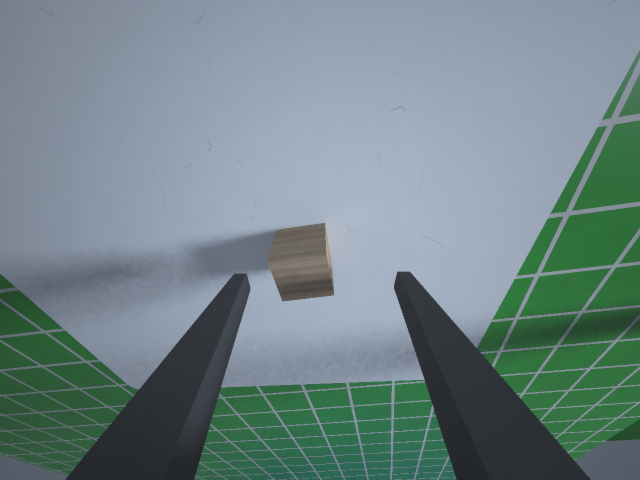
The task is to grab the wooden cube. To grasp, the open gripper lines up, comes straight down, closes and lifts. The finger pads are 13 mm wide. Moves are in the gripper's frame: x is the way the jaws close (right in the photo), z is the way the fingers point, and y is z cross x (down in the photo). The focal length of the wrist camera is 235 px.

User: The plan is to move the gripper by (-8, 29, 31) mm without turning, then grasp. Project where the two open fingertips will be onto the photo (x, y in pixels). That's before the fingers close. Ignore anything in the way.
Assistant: (256, 278) and (366, 277)

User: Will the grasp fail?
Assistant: Yes.
